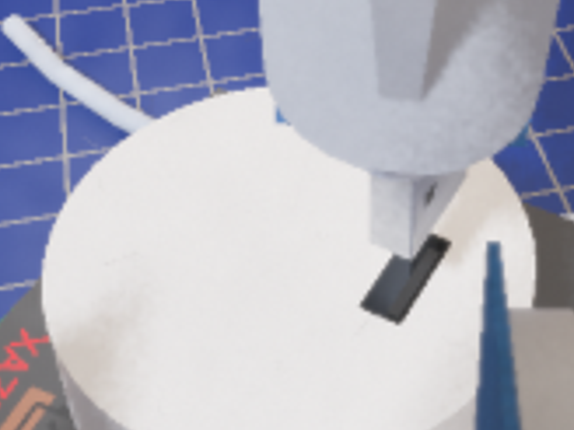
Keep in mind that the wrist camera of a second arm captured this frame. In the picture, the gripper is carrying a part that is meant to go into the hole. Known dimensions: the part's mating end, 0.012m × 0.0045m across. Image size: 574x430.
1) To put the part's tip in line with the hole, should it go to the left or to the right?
left

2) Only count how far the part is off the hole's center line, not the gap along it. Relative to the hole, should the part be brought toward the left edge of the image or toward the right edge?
It should be brought toward the left edge.

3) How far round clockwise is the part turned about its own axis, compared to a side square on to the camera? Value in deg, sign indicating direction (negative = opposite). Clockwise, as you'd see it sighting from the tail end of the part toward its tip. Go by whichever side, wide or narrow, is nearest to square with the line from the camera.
25

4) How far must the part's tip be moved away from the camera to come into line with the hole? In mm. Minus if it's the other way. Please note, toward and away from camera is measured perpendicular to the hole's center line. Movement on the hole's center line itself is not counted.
2.7

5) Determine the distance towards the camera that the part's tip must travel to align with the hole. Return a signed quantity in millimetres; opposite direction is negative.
-2.7

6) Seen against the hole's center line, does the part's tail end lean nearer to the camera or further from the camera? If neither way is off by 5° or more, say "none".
none

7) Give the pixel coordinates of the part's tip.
[419, 210]

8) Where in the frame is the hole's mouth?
[406, 273]

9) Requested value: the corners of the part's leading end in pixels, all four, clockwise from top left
[426, 162], [467, 178], [411, 262], [368, 244]

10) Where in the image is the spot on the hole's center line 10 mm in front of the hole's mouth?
[408, 207]

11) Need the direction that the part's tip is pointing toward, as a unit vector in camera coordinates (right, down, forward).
[0.00, 0.77, 0.64]

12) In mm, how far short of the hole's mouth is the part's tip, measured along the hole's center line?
12.7 mm

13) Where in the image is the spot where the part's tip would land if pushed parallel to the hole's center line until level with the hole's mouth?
[415, 294]
